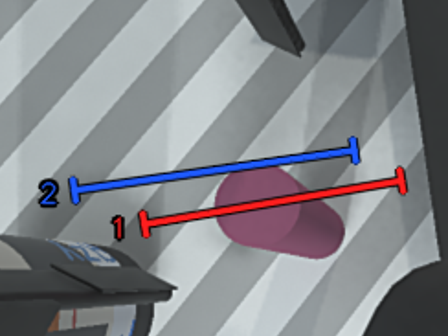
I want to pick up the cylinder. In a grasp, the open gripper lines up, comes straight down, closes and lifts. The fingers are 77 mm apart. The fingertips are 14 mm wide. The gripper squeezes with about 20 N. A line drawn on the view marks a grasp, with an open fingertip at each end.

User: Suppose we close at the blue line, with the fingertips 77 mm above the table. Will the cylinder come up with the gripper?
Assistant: No
